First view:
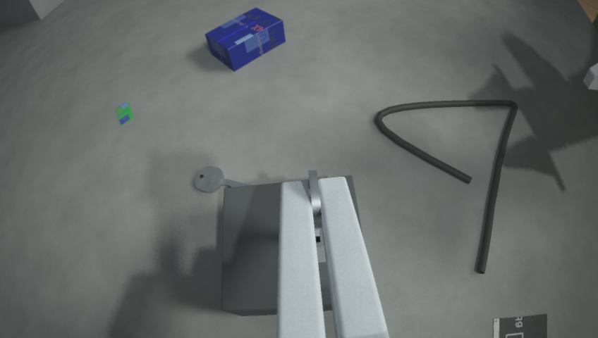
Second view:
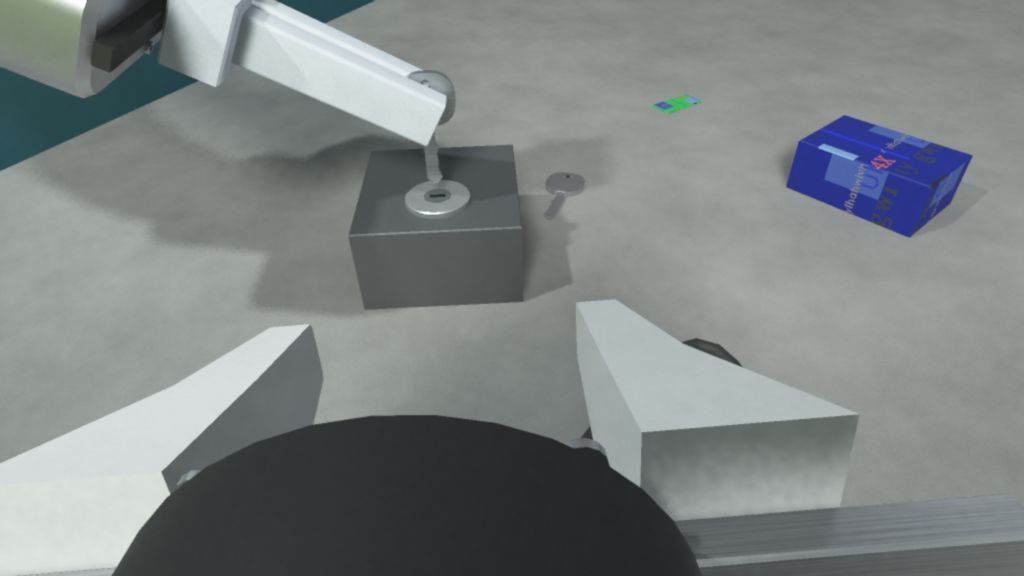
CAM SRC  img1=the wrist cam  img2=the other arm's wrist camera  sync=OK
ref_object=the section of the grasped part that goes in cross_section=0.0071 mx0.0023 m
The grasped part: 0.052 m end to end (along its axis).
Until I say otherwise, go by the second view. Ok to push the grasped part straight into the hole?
Yes. It's lined up and straight, so slide it straight in.
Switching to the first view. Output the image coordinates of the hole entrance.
(317, 236)
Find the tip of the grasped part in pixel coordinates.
(316, 231)
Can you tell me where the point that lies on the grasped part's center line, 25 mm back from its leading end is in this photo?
(315, 213)
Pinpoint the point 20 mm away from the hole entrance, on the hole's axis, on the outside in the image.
(316, 223)
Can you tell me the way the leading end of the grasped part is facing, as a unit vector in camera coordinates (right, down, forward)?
[0.07, 0.51, 0.86]
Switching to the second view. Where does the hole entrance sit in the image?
(437, 195)
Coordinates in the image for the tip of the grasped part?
(435, 182)
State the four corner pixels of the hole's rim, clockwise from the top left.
(429, 194), (445, 193), (445, 196), (429, 197)
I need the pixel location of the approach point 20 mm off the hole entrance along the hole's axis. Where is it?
(433, 157)
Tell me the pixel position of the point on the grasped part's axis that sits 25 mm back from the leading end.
(430, 132)
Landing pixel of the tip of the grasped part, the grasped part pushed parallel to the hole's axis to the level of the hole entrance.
(437, 195)
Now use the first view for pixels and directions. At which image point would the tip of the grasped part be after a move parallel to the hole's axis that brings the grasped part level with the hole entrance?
(317, 236)
